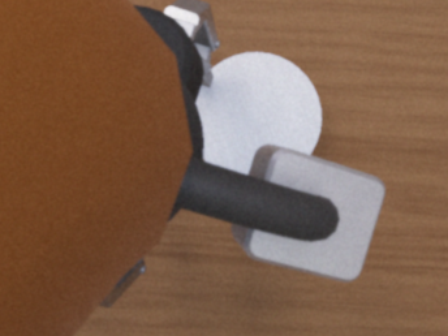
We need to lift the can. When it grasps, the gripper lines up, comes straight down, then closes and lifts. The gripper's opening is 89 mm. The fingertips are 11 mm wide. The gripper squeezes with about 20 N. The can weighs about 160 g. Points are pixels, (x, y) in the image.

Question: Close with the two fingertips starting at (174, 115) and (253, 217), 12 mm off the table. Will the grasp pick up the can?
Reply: No.
